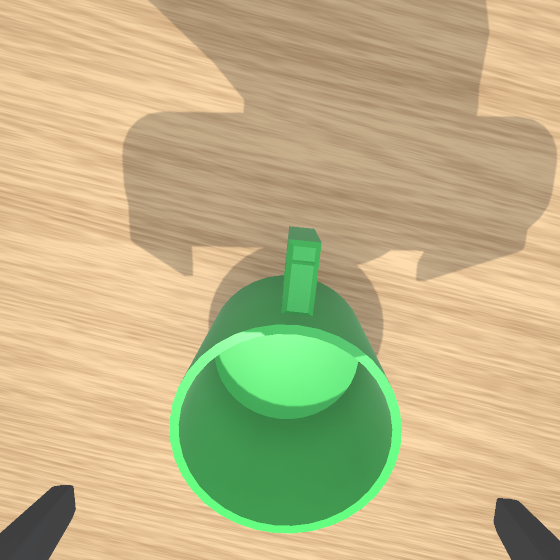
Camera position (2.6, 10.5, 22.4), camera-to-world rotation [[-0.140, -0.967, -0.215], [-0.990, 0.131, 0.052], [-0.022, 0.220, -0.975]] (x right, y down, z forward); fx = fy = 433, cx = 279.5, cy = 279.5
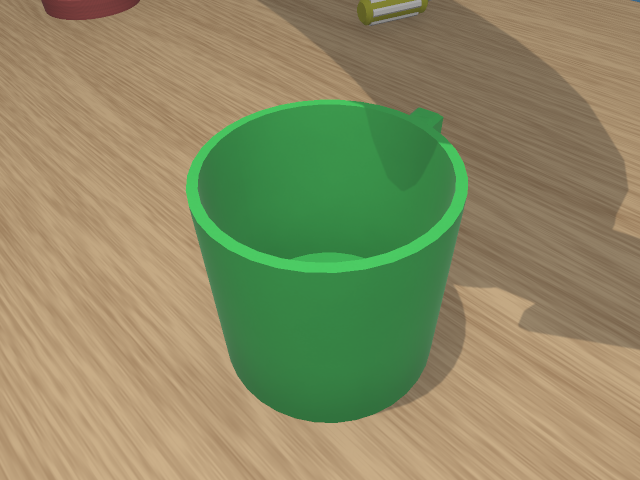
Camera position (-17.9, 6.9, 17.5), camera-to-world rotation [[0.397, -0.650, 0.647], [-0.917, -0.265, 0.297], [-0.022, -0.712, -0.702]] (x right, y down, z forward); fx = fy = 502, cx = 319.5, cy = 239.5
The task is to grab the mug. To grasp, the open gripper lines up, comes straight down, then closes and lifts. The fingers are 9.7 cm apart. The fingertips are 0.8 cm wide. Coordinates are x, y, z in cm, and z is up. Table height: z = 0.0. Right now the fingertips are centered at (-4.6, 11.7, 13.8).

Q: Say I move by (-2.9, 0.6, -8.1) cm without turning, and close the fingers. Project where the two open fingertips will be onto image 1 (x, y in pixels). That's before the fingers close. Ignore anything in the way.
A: (168, 423) and (394, 429)

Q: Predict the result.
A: It's held firmly, and lifts cleanly.

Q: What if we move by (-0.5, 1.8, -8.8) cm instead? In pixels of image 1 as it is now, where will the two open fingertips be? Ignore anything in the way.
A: (134, 369) and (358, 375)

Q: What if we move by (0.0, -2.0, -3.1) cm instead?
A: (187, 417) and (513, 426)

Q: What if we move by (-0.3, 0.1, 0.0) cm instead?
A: (72, 509) and (489, 522)
